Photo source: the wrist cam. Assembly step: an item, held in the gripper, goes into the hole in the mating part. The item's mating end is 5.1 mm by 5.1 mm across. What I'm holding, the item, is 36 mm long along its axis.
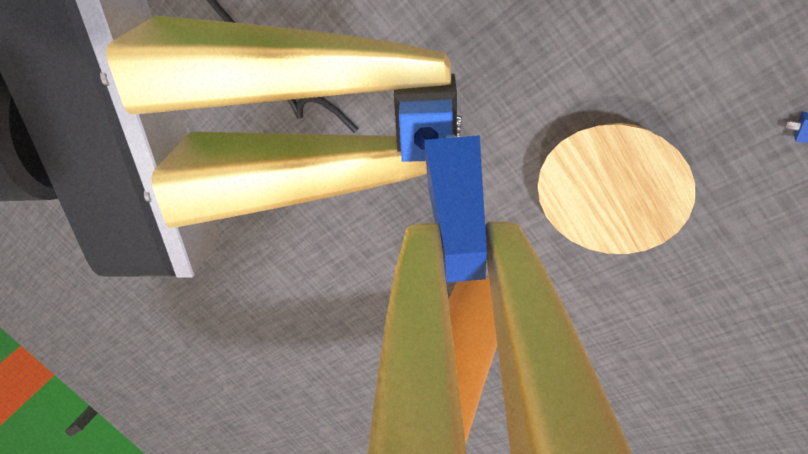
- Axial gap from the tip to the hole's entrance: 2.7 mm
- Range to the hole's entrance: 15.0 cm
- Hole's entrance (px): (426, 138)
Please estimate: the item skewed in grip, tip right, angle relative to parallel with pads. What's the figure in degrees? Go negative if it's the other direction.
0
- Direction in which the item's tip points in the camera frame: [-0.04, -0.78, 0.62]
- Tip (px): (449, 139)
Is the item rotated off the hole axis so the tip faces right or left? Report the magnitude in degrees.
Left, 3 degrees
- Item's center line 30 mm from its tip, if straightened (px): (455, 206)
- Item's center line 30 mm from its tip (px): (462, 241)
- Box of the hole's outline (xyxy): [413, 126, 438, 149]
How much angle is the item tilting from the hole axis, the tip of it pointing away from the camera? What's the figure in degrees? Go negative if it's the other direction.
-19
